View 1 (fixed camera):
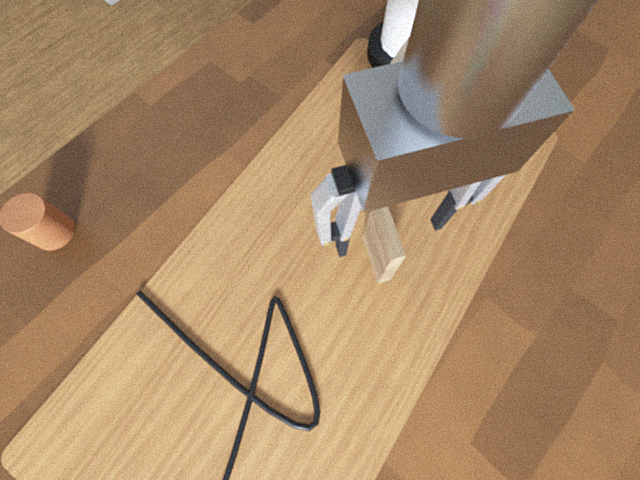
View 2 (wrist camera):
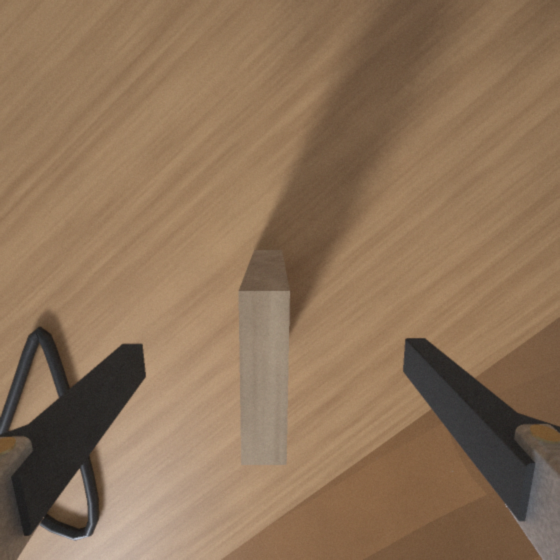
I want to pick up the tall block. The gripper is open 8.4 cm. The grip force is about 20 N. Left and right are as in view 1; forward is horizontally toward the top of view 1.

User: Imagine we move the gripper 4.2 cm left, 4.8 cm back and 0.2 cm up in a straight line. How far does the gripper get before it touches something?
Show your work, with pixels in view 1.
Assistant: Path of the gripper's tip: (389, 237) to (343, 288)
Height above the table: 6.0 cm to 6.2 cm
After 4.8 cm, a finger hits the tall block at (403, 249).
Answer: About 4.8 cm
